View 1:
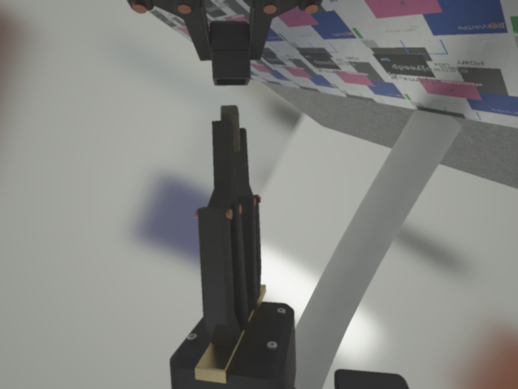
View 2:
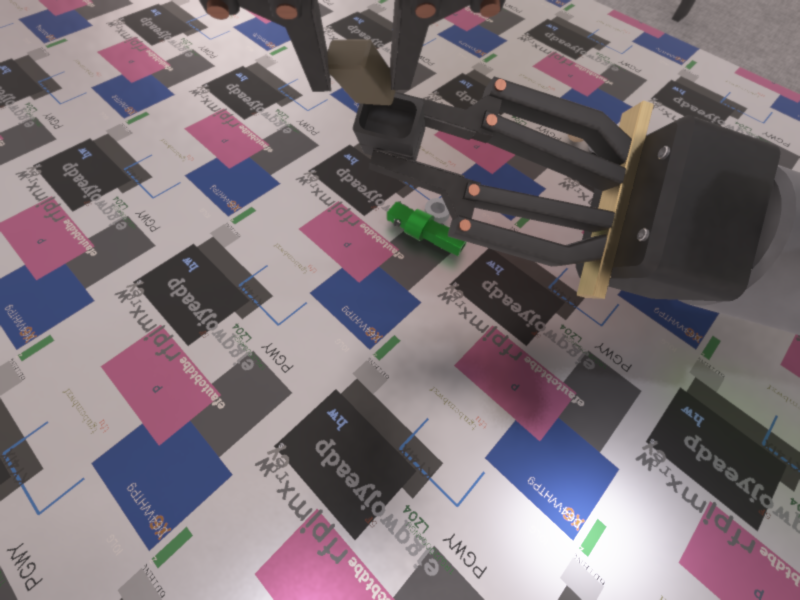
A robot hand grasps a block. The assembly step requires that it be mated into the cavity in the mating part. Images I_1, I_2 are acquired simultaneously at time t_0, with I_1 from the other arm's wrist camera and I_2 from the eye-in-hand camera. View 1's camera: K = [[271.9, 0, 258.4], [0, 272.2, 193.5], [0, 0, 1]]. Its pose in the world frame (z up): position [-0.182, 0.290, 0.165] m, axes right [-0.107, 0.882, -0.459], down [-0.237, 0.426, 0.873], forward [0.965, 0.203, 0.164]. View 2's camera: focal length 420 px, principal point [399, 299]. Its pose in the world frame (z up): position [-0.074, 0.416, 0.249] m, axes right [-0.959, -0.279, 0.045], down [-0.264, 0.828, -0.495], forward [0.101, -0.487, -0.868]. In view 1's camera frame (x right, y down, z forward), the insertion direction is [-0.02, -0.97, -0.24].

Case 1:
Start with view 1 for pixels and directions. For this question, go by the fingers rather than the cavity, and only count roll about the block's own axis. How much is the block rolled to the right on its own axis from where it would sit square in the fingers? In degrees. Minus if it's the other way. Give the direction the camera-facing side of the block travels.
21

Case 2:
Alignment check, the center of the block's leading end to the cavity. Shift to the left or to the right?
right

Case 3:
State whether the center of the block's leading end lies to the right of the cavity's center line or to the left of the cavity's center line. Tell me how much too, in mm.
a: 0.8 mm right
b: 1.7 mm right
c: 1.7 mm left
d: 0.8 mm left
c

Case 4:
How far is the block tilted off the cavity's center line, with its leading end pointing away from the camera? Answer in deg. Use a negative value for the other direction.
-19

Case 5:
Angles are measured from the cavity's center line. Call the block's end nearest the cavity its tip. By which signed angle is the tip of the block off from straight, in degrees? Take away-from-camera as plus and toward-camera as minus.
-19°

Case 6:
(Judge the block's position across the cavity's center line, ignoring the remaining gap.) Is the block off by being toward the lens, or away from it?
Away from the lens, 2.7 mm.

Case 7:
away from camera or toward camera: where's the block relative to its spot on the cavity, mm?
away from camera, 2.7 mm
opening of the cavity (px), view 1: [231, 82]
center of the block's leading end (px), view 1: [229, 108]
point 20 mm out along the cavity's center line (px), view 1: [233, 123]
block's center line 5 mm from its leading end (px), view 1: [229, 118]
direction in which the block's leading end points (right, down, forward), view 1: [0.01, -0.84, -0.54]
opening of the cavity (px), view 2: [387, 115]
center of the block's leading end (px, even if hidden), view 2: [377, 92]
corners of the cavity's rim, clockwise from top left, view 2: [367, 90], [419, 103], [408, 140], [356, 127]
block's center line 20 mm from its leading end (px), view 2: [348, 55]
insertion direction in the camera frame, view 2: [0.09, 0.03, 0.99]
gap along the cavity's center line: 12.5 mm
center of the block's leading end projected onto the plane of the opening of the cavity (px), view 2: [381, 109]
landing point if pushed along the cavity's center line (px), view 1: [228, 83]

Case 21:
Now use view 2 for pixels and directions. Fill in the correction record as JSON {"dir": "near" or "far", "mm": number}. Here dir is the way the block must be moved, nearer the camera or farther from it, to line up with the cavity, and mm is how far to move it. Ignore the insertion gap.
{"dir": "near", "mm": 2.8}

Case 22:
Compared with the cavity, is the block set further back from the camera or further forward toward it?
Further back
